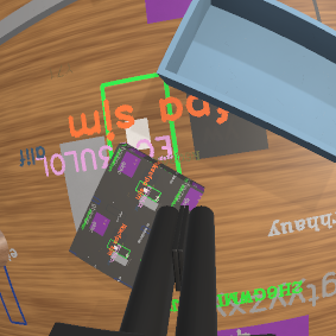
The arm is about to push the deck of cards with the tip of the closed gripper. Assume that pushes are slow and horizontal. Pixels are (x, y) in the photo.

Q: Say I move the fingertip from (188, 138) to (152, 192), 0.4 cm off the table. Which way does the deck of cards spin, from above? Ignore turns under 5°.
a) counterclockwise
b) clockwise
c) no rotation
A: c

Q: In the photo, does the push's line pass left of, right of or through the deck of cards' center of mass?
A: Through it

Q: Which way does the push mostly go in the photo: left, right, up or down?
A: down
